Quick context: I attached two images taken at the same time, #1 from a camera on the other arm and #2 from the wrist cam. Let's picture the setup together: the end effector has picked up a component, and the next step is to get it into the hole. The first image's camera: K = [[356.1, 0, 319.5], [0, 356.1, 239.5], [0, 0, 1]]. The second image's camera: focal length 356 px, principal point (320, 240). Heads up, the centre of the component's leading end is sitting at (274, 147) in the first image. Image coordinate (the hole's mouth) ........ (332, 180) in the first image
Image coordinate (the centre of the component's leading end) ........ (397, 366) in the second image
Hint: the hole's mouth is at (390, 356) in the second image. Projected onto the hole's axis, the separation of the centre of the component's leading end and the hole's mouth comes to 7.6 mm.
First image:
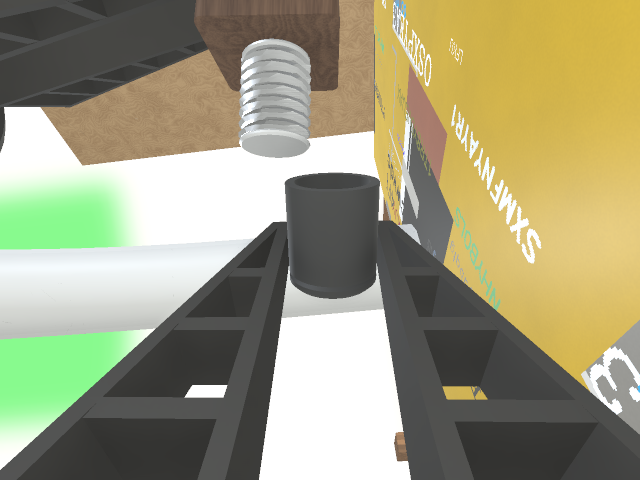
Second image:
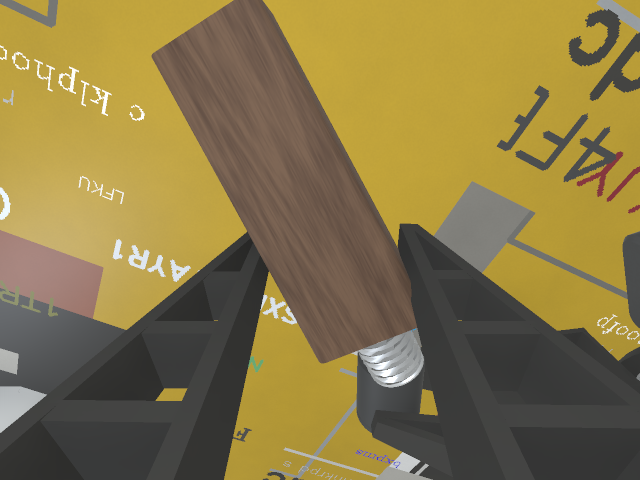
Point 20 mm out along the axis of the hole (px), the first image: (331, 85)
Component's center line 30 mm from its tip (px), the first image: (277, 20)
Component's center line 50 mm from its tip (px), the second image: (316, 215)
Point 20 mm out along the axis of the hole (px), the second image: (394, 304)
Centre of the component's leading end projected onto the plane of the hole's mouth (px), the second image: (396, 386)
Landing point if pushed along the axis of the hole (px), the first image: (276, 181)

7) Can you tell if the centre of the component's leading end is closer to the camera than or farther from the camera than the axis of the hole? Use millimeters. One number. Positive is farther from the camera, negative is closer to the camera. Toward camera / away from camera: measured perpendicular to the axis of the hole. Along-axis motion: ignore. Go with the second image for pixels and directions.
-12.4

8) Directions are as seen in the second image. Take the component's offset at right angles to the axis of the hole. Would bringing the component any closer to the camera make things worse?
Yes

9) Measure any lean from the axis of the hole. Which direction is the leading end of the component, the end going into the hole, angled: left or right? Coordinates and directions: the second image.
right

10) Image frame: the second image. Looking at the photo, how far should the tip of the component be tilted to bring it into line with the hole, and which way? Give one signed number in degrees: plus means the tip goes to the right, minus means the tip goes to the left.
-25°

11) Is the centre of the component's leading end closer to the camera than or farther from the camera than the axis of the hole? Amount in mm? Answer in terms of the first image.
Farther, 1.2 mm

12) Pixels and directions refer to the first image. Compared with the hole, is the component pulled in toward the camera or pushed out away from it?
Pushed out

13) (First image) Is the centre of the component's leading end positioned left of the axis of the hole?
Yes

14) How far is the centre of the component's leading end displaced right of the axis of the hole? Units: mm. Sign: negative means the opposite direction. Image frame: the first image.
-12.6
